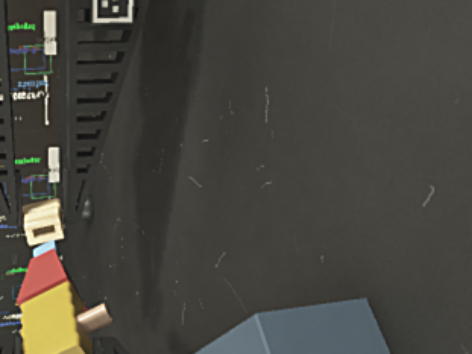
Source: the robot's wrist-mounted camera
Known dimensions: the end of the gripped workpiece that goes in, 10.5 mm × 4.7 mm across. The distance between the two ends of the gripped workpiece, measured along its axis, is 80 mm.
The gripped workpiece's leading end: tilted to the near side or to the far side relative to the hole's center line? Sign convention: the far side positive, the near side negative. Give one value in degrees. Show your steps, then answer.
If it were straight, the gripped workpiece would be seen about 24° from end-on
It's seen about 27° from end-on
Its back end leans 27 - 24 = 3° to the far side, so its leading end points to the near side
Final answer: -3

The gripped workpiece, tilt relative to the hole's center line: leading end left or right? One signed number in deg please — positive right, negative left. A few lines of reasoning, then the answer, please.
Leading end at [45, 248]
50 mm back along its center line: [53, 312]
If it were straight, that would be at [48, 307]
The difference has a component of 4.9 px right
At about 2.88 px/mm, that's 4.9 / 2.88 = 1.7 mm
Its back end leans asin(1.7 / 50) = 2° that way, so its leading end points left
Final answer: -2

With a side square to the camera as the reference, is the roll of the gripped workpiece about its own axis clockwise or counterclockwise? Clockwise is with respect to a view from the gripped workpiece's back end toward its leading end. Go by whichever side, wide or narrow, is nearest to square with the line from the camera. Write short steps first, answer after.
Across its leading end, its midline runs from [36, 253] to [56, 242]
Square to the camera, that would run from [34, 249] to [57, 246]
So it's rolled about 23° counterclockwise
Final answer: counterclockwise

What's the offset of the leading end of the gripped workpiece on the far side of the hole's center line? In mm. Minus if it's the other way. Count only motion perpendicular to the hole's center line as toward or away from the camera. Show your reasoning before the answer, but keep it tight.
Leading end at [45, 248], hole at [44, 231]
Gap along the axis ≈ 15.6 mm
Pushed straight in, it lands at [45, 234]
Its miss has a component of 2.6 px to the far side
Scale that way ≈ 1.99 px/mm
Offset = 2.6 / 1.99 = 1.3 mm
Final answer: 1.3

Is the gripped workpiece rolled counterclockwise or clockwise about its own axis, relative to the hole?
counterclockwise

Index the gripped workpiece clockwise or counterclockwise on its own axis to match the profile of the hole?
clockwise
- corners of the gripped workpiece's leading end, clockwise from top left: [33, 249], [53, 238], [58, 246], [38, 257]
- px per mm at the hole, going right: 2.2
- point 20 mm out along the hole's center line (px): [44, 249]
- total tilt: 3°
